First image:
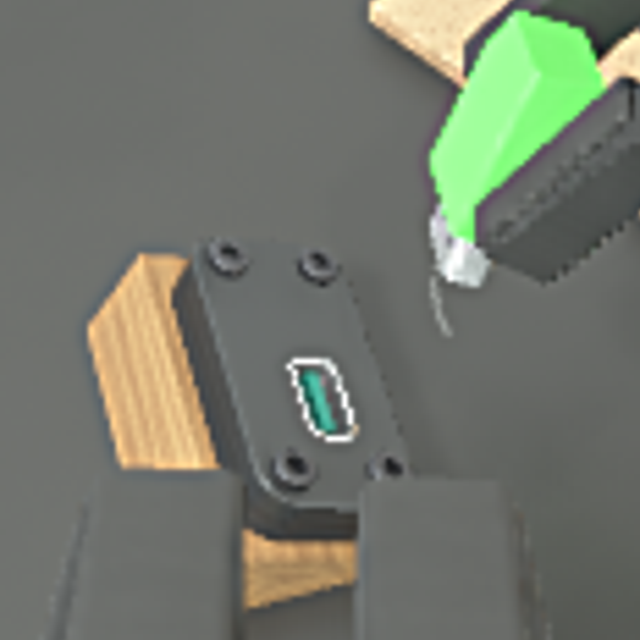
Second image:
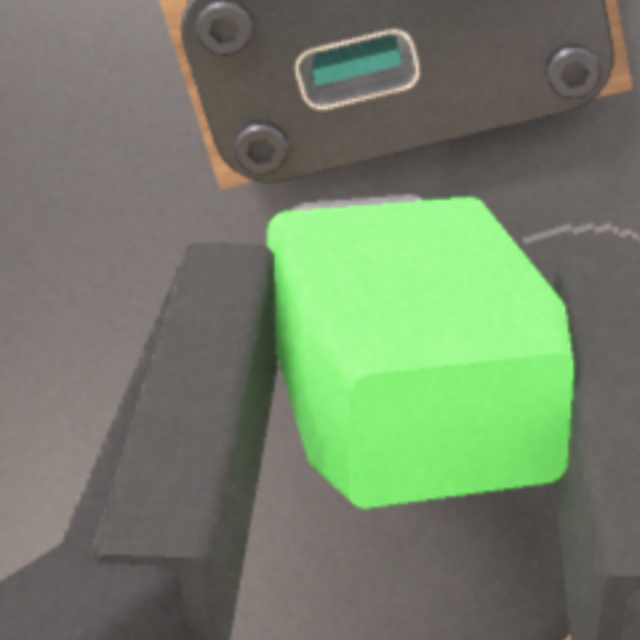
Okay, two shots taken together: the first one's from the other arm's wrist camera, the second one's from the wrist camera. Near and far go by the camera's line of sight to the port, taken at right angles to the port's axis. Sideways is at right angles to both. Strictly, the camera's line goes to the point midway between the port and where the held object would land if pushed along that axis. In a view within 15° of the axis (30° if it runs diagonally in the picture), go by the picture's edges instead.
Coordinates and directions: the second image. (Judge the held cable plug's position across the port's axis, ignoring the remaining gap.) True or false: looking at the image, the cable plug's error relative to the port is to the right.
False
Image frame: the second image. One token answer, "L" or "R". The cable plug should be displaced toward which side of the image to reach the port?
R
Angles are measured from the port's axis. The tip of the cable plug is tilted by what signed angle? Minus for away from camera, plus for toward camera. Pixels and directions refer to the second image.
-2.4°
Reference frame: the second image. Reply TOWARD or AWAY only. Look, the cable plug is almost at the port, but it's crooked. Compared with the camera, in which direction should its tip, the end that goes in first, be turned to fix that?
TOWARD
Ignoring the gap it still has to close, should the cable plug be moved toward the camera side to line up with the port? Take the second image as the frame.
Yes
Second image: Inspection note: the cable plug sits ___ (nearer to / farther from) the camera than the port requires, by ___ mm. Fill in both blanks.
Farther from, 3.3 mm
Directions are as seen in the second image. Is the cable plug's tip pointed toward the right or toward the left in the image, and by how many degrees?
Toward the left, 10.7°
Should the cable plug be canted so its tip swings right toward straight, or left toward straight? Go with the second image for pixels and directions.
Right
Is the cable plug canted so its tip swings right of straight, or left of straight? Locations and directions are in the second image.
Left
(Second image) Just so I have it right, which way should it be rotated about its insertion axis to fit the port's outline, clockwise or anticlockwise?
Anticlockwise
